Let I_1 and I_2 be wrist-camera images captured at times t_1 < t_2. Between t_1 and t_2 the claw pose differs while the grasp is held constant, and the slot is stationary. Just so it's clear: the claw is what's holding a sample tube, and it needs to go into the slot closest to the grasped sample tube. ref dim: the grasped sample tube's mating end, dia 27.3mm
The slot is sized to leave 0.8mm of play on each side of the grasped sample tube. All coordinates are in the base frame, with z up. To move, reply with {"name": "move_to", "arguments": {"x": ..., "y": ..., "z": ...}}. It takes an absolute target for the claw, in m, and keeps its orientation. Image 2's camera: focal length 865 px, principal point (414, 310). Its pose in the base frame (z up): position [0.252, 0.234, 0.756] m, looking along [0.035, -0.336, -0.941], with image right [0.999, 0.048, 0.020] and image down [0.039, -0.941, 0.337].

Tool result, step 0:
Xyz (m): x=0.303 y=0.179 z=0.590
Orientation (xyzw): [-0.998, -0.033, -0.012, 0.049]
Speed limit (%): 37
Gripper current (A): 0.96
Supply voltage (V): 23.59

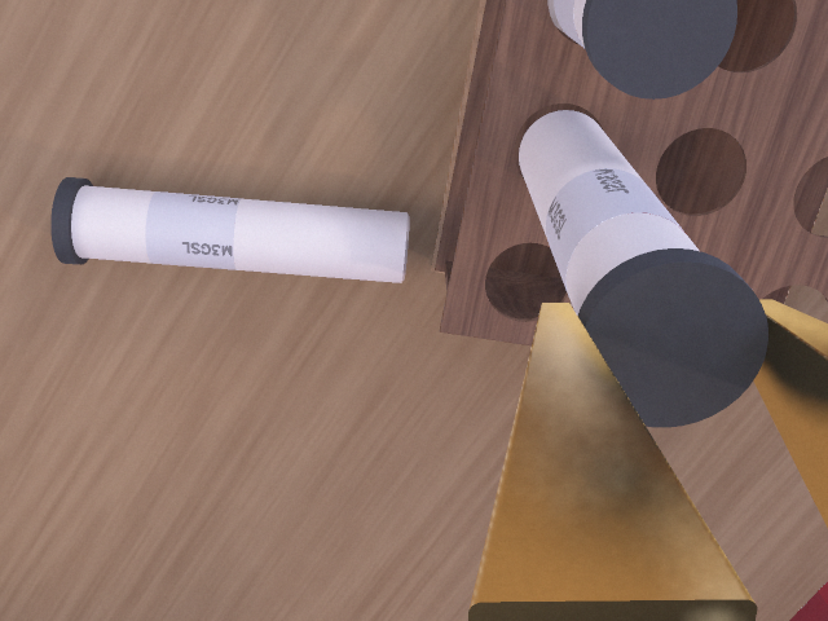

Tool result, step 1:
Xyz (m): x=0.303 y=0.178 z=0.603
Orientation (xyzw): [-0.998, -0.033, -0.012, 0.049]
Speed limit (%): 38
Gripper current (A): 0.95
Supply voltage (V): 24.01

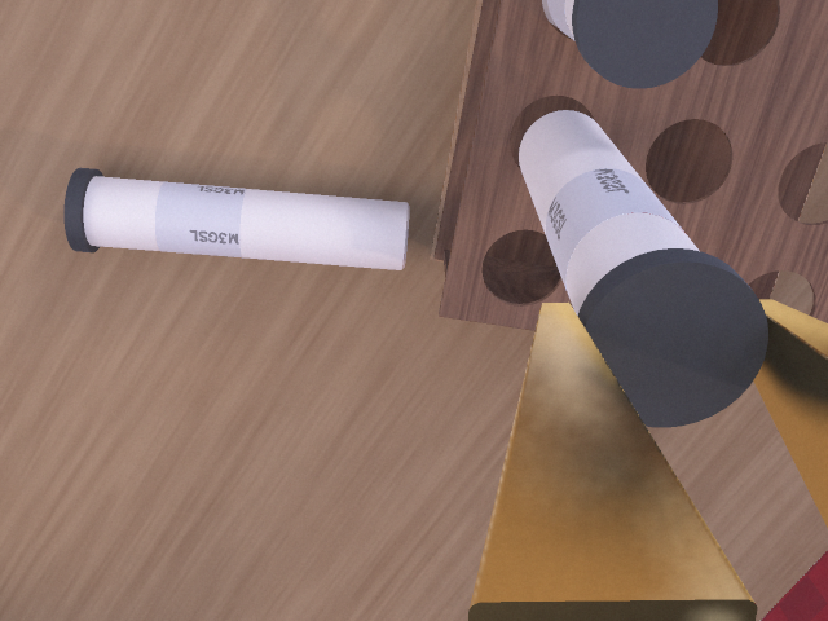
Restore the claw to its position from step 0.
{"name": "move_to", "arguments": {"x": 0.303, "y": 0.179, "z": 0.590}}
